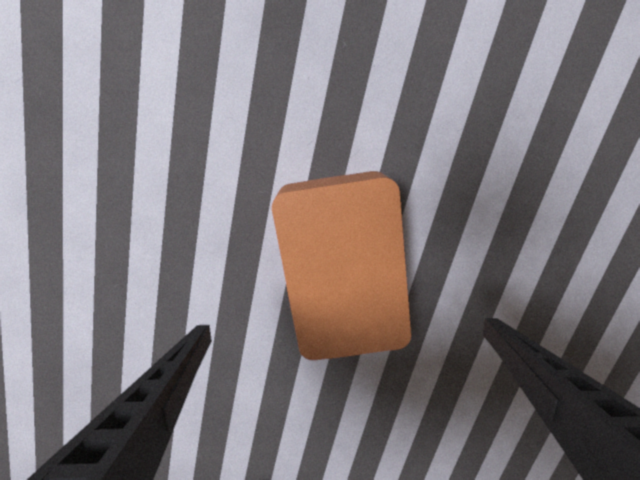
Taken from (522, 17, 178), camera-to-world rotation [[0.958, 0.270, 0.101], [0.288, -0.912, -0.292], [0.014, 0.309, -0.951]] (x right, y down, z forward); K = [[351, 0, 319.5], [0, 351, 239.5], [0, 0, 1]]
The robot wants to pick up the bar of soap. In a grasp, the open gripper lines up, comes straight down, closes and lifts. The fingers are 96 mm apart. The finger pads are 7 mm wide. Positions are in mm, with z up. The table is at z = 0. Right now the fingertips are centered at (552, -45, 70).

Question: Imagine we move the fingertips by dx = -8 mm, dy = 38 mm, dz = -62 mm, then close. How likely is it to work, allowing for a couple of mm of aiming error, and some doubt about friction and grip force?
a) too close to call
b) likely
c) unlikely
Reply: a
